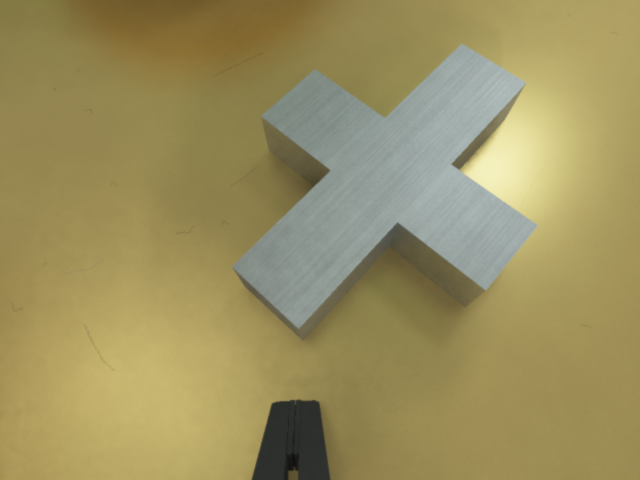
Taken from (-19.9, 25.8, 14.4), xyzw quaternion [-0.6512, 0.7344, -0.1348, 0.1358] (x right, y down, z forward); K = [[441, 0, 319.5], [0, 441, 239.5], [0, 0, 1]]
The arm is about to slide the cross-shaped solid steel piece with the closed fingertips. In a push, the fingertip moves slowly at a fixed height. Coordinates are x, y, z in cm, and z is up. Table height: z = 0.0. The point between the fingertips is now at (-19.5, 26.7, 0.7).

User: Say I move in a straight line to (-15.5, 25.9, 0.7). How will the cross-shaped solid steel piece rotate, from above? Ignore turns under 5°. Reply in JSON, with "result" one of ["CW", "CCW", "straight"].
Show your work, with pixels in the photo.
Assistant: The push goes from (296, 407) to (309, 275).
In the photo, it goes mostly up.
The center of mass is at (387, 183). Projected to the push's height, it's at (385, 188).
The push's line passes left of the center of mass.
Pushing up, left of the center of mass, turns it clockwise.
Answer: {"result": "CW"}

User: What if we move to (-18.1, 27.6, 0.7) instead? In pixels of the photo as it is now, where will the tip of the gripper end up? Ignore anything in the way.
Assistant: (264, 363)

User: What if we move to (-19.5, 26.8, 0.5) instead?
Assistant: (293, 408)
